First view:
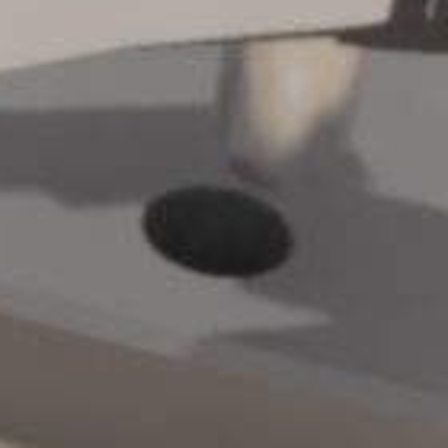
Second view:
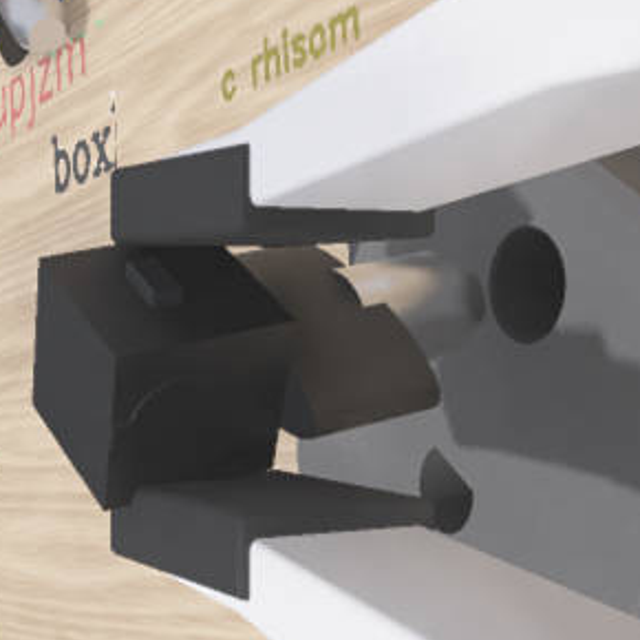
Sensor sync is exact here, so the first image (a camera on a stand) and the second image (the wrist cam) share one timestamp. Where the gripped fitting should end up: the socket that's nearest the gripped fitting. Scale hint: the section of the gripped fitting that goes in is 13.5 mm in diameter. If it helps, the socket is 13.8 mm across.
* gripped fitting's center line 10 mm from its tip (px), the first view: [290, 74]
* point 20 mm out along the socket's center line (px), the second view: [392, 283]
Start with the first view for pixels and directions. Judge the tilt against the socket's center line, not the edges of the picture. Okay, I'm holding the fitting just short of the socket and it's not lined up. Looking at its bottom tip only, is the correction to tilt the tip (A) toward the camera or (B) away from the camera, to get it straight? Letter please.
B
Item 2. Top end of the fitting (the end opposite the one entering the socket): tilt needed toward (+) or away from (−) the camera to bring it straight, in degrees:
10°
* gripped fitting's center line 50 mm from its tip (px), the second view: [101, 376]
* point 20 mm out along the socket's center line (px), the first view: [251, 53]
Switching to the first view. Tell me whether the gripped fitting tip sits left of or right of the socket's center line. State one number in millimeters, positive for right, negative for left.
4.3
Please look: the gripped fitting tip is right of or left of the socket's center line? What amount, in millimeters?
right, 4.3 mm
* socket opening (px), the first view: [217, 231]
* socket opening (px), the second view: [526, 284]
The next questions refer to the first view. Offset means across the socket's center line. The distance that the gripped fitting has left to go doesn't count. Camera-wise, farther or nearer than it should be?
Farther
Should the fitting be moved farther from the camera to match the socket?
No
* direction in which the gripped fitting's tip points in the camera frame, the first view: [-0.06, 0.89, 0.44]
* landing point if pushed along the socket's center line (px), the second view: [497, 298]
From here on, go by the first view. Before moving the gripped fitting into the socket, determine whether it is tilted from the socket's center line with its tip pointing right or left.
right
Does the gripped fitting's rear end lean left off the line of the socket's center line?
yes
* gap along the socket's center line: 5.3 mm
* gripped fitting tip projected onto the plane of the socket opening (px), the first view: [267, 216]
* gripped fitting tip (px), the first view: [276, 171]
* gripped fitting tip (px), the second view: [463, 298]
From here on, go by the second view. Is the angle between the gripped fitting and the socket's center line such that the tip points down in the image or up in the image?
up
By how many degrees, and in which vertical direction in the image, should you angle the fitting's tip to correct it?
10° down
